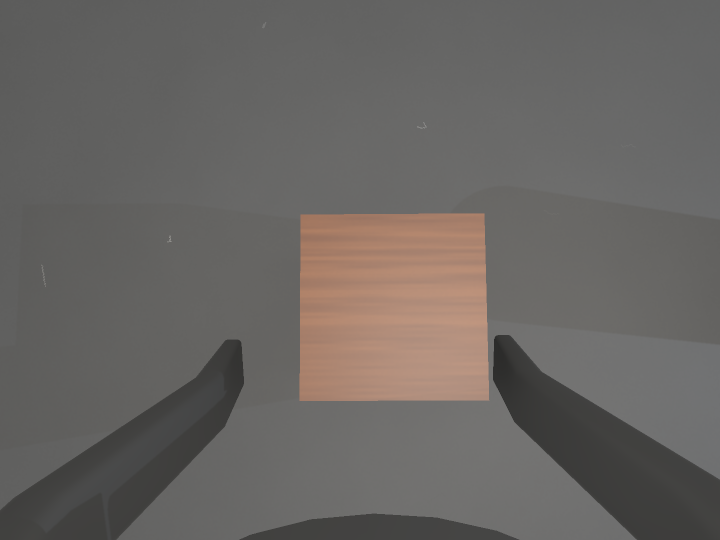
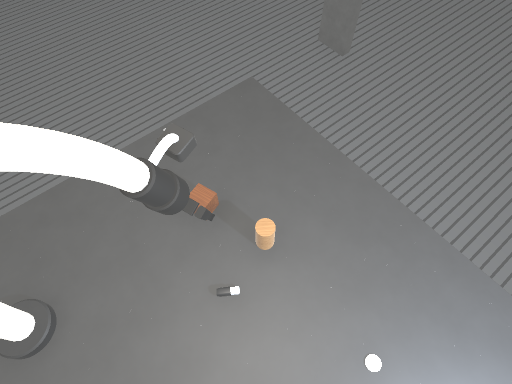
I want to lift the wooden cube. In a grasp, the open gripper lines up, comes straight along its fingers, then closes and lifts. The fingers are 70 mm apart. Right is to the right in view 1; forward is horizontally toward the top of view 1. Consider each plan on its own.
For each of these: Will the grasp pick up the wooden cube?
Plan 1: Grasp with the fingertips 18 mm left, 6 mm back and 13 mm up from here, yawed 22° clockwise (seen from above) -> No
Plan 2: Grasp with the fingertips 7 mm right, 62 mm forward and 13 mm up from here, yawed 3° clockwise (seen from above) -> No
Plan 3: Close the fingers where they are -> Yes
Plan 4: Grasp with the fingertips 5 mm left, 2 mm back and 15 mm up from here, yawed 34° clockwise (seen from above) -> No
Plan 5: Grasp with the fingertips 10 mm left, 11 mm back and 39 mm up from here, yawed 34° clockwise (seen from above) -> No
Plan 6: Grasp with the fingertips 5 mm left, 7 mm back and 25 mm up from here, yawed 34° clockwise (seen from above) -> No
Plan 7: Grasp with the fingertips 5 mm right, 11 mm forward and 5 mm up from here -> Yes
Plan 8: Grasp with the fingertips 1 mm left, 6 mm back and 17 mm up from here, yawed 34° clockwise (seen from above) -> No
